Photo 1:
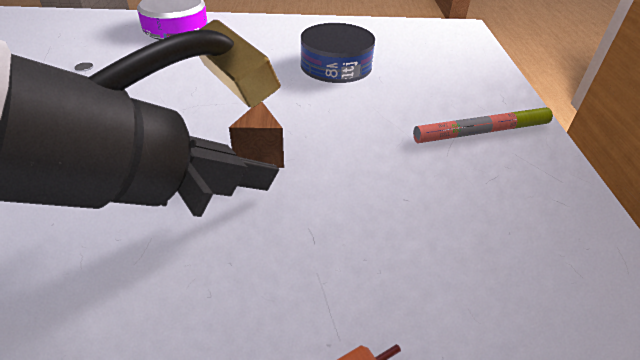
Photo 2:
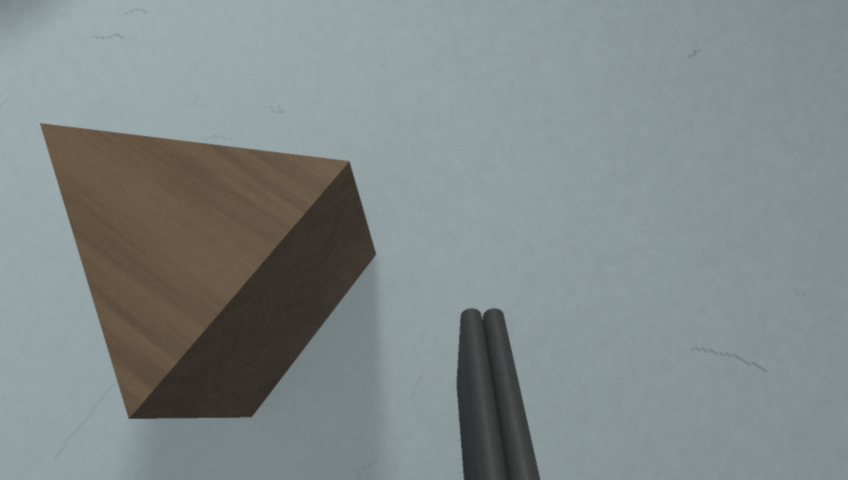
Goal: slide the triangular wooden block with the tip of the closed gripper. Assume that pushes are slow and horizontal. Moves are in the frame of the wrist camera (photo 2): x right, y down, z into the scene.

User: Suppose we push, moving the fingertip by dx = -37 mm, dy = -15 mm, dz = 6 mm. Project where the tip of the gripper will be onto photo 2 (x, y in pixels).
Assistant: (281, 264)

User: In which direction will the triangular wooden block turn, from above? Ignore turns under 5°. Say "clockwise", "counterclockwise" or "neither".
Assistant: counterclockwise
